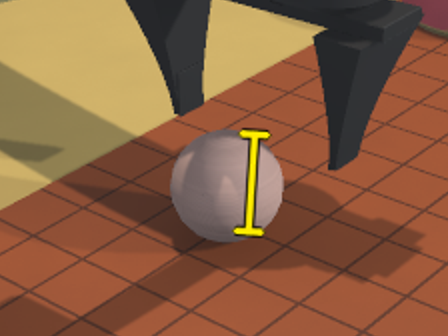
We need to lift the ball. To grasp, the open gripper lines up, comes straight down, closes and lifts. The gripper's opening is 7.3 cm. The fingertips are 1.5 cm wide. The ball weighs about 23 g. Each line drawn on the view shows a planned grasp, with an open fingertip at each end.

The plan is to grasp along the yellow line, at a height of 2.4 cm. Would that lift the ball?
Yes
